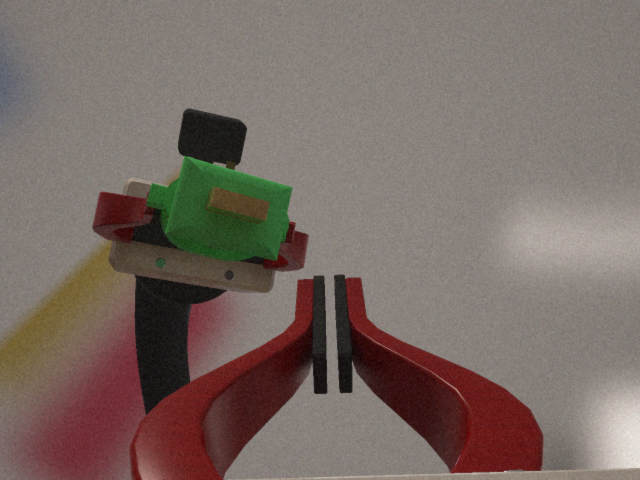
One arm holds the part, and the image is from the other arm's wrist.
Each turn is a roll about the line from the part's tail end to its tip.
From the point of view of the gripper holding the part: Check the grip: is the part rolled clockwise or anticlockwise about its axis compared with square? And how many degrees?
3° anticlockwise
